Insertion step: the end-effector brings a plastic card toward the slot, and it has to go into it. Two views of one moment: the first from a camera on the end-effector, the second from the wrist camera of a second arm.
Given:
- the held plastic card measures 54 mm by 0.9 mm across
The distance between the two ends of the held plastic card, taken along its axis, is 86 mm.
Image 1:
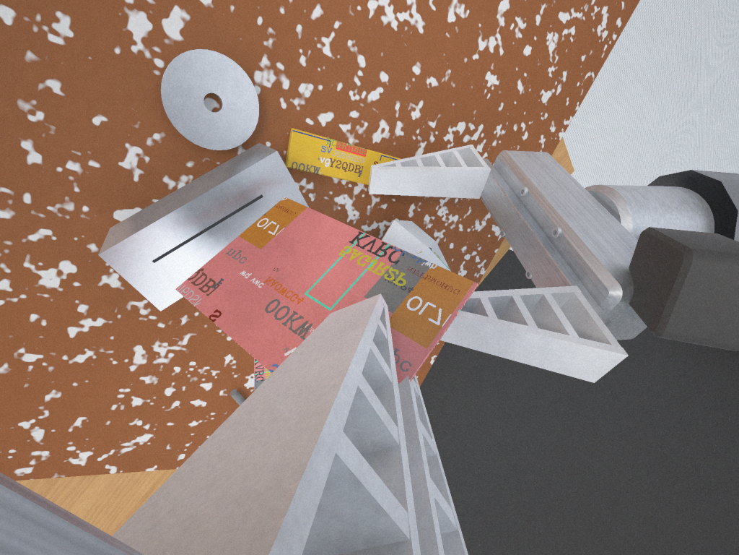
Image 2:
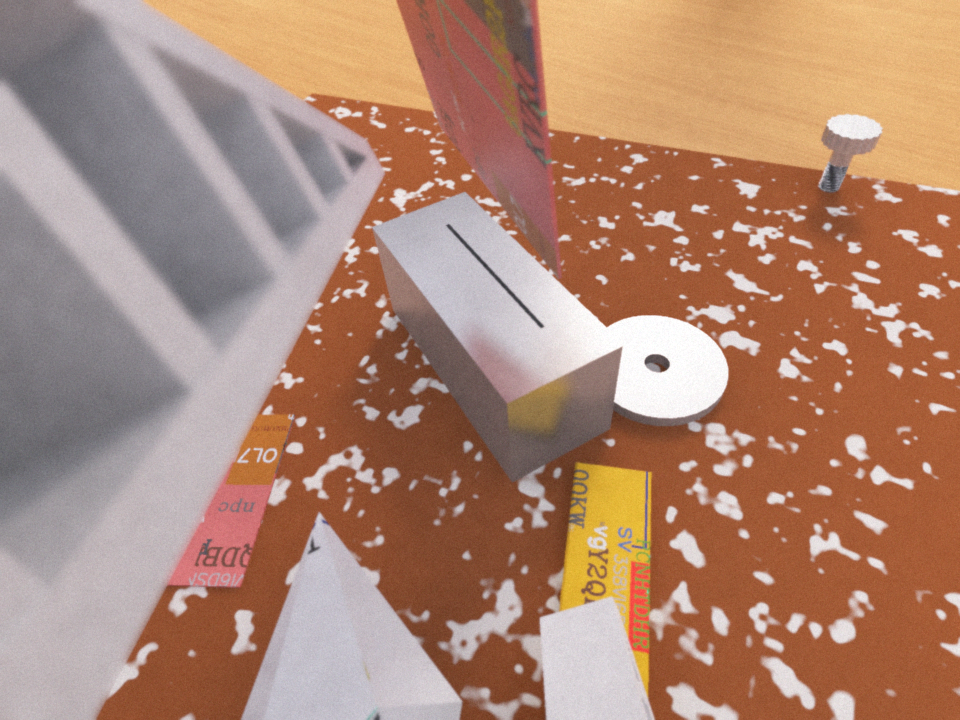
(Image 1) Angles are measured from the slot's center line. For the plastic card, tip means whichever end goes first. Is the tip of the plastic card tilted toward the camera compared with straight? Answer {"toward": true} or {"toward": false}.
{"toward": true}

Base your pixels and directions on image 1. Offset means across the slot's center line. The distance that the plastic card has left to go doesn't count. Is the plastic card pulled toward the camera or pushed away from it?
pulled

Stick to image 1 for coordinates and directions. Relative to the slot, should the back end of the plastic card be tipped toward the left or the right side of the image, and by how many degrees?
Toward the left side, 20.9 degrees

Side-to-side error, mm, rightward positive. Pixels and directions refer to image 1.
7.1 mm
